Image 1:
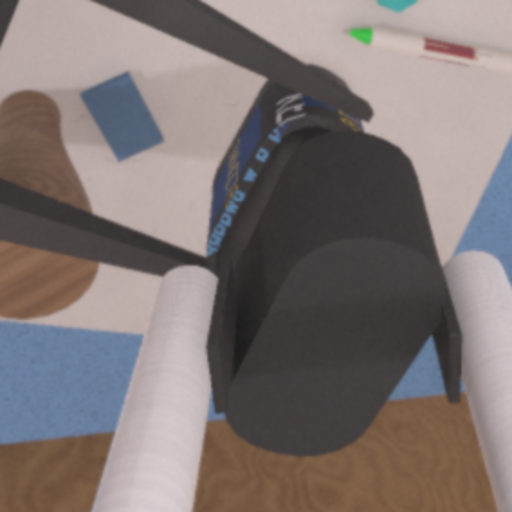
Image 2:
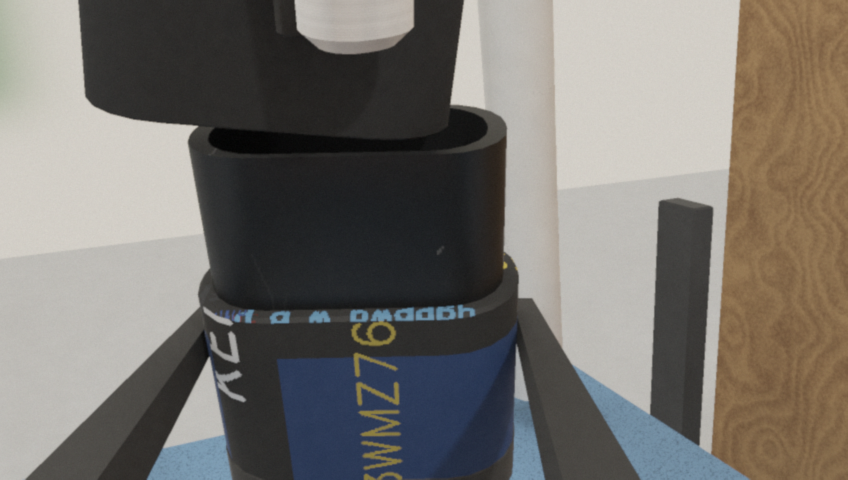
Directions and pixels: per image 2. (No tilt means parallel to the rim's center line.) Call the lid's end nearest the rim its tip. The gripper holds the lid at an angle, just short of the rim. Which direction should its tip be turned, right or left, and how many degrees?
Right, 8 degrees
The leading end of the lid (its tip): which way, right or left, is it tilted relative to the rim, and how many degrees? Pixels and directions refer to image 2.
Left, 8°
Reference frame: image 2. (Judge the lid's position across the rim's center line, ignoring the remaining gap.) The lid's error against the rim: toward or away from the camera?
Away
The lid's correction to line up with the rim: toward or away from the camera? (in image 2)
Toward
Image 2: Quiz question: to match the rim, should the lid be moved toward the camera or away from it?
Toward it
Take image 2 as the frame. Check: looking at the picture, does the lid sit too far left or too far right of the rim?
Too far left
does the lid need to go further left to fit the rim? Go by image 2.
no
